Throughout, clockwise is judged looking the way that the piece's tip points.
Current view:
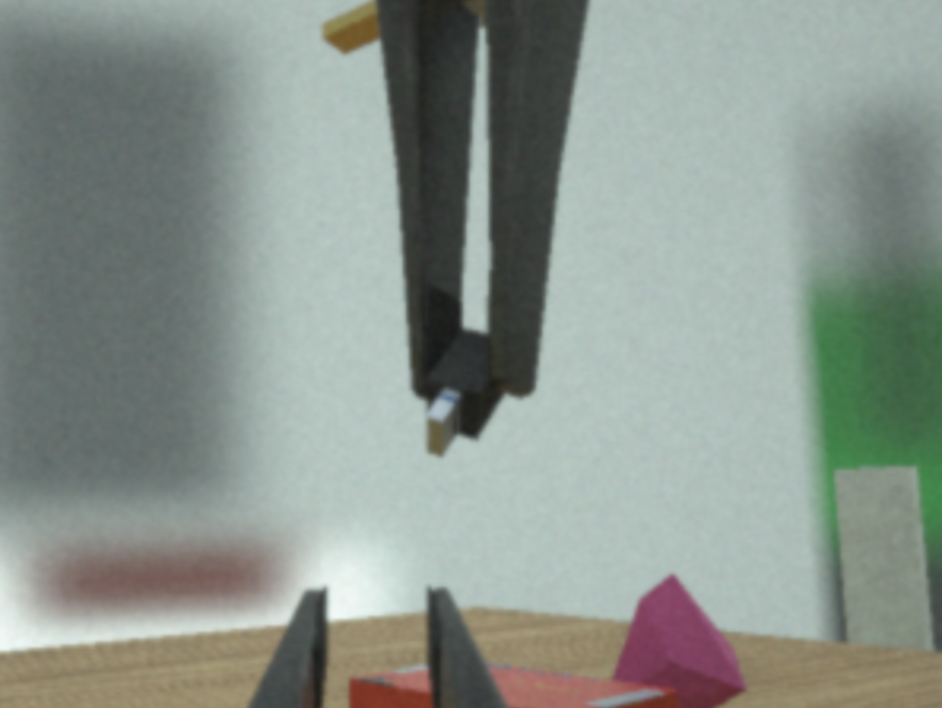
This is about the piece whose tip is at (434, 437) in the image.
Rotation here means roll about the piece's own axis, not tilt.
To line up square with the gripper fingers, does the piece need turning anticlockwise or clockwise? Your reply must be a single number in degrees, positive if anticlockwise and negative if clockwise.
-27
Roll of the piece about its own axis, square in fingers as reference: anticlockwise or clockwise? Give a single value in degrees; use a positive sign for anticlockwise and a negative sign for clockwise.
27
